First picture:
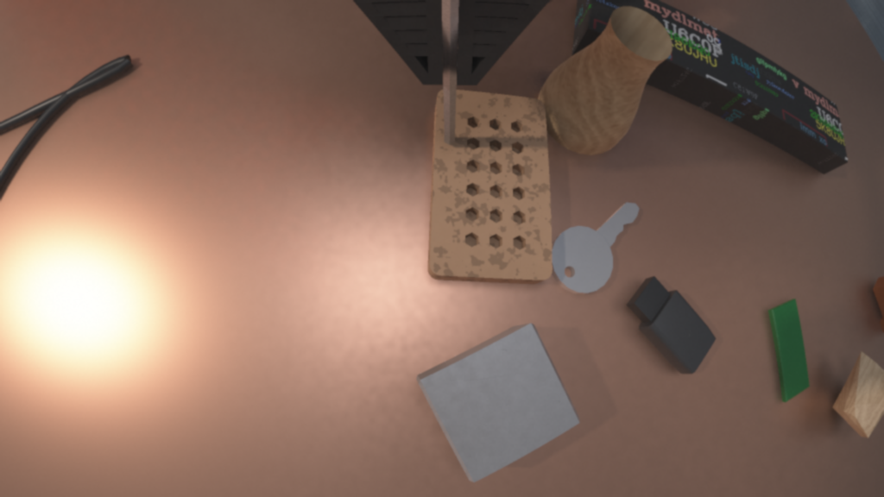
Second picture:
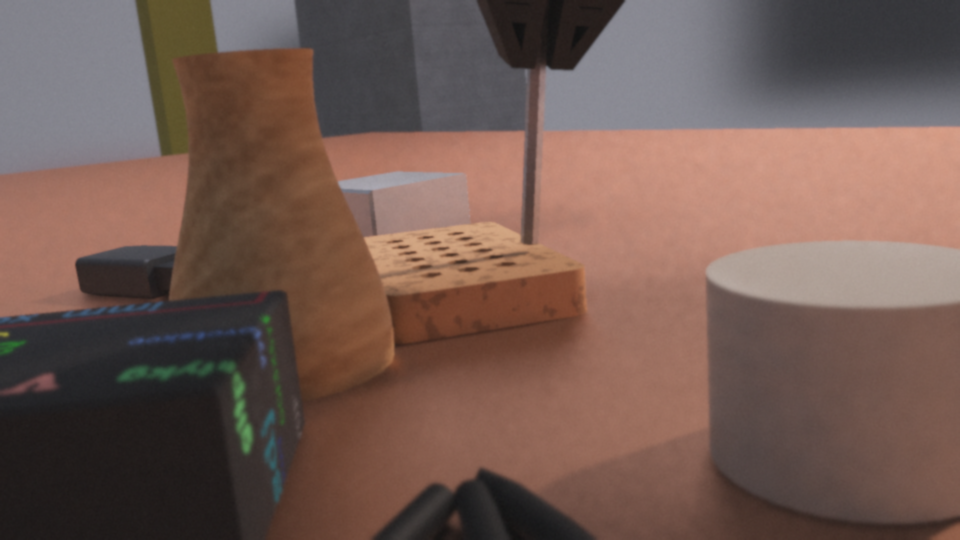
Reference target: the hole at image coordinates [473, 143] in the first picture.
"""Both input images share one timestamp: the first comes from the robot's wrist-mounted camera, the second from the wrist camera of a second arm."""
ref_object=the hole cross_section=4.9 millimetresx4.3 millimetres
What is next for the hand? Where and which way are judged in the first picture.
Swing the gripped part's upper end 6° to the right, pivoting on its tip. Shift the gripped part 8.0 mm to the right and 2.4 mm further from the camera. Then push it straight in.

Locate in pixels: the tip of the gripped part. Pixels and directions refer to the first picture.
(449, 140)

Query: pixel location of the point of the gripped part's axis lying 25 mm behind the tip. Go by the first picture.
(449, 99)

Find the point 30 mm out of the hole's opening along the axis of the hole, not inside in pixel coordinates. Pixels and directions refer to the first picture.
(490, 96)

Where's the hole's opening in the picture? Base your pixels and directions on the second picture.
(493, 257)

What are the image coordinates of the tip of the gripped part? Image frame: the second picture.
(529, 243)

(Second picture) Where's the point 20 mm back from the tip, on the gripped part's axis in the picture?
(533, 150)

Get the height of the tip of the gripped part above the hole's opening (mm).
1.8

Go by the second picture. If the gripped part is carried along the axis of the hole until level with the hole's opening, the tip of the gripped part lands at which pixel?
(529, 251)

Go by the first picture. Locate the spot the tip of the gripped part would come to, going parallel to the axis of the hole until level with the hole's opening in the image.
(448, 142)

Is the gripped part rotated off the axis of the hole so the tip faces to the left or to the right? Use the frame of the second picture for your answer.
left

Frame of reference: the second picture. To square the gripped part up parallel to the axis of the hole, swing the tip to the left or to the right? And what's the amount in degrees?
6° right
